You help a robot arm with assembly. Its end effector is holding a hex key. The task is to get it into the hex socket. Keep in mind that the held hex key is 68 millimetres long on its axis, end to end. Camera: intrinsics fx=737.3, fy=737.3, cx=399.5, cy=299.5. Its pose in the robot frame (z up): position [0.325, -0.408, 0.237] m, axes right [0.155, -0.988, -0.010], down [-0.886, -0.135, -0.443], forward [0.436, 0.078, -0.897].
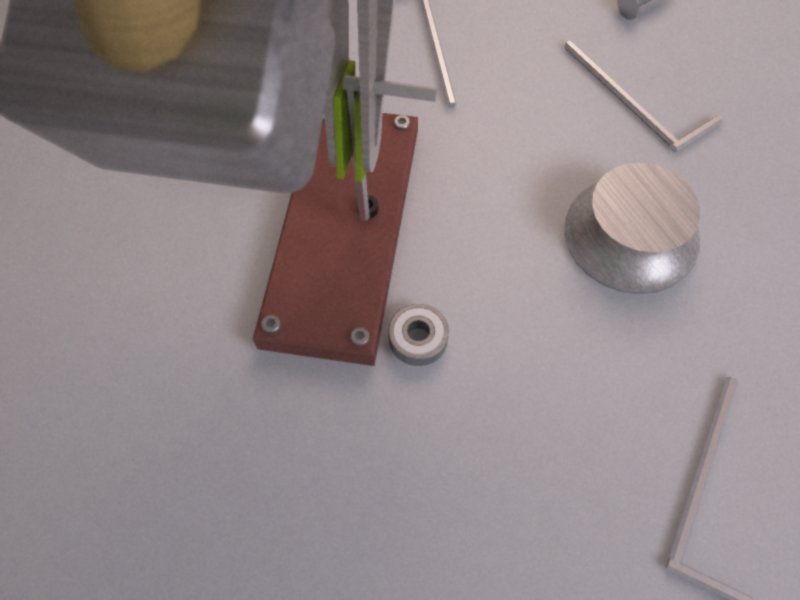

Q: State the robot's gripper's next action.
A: Move the hex key 1.5 mm to the right and 8.7 mm further from the camera. Then slide it straight in.
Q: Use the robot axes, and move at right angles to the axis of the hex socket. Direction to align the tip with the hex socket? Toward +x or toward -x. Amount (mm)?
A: 8.8 mm +x
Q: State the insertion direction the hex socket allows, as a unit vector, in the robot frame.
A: [0.00, 0.00, -1.00]
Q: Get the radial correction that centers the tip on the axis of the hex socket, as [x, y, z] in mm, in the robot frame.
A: [8.8, 0.7, 0.0]
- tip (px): (364, 217)
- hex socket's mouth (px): (367, 204)
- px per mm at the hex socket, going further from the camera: 2.3
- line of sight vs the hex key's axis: 33°
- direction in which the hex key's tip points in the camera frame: [0.01, 0.44, 0.90]
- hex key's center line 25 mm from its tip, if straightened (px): (360, 174)
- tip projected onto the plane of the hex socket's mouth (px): (364, 224)
